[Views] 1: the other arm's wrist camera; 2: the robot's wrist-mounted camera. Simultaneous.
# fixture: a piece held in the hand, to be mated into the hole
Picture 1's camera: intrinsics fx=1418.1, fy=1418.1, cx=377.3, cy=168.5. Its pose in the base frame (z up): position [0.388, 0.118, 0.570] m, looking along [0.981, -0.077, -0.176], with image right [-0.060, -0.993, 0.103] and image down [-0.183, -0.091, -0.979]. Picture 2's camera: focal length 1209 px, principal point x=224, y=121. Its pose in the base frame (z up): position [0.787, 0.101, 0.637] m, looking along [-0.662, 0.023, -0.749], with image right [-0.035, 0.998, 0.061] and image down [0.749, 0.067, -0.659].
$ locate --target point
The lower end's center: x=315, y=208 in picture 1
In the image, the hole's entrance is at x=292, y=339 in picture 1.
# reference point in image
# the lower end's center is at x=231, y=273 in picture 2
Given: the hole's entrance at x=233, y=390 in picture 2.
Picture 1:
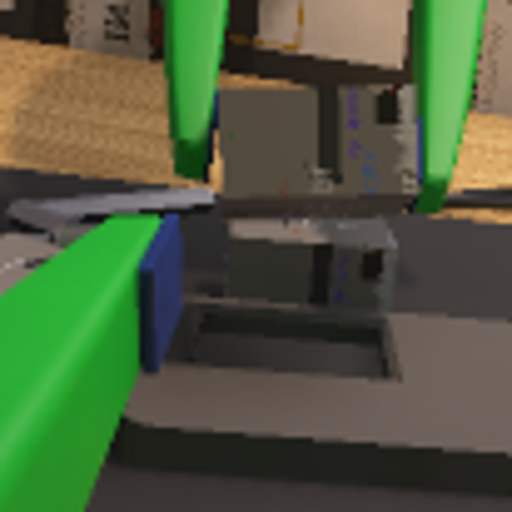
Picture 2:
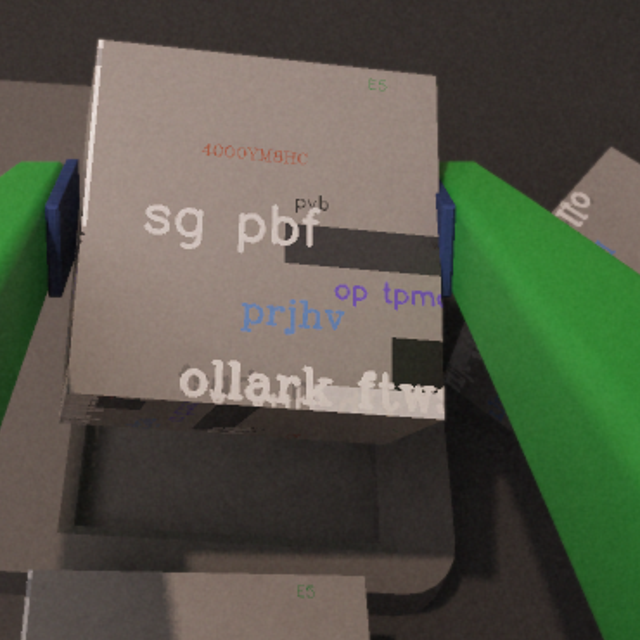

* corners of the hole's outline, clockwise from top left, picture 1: x=202, y=305, x=380, y=319, x=393, y=378, x=190, y=361
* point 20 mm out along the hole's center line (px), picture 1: x=300, y=253
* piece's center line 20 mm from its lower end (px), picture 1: x=312, y=119
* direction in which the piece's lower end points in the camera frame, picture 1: [0.04, 0.99, -0.15]
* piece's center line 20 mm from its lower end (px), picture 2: x=260, y=230
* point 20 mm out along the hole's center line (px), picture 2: x=242, y=318
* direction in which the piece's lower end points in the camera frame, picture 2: [-0.16, 0.36, 0.92]
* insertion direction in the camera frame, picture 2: [-0.06, 0.66, 0.75]
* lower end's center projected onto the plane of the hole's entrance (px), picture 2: x=218, y=388
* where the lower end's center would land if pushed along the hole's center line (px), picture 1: x=302, y=340
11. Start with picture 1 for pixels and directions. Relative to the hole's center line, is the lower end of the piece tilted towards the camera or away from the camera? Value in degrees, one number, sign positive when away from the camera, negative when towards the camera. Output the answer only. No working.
-19
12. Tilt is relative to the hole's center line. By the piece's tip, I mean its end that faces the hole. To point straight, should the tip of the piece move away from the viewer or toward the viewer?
away
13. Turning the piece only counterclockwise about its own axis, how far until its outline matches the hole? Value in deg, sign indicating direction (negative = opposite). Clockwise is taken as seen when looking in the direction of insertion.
-2
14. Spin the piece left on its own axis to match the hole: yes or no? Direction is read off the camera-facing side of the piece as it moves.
yes
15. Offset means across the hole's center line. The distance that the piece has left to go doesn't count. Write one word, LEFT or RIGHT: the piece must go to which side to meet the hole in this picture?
LEFT
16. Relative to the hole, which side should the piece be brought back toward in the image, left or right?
Left
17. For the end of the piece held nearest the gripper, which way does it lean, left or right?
left
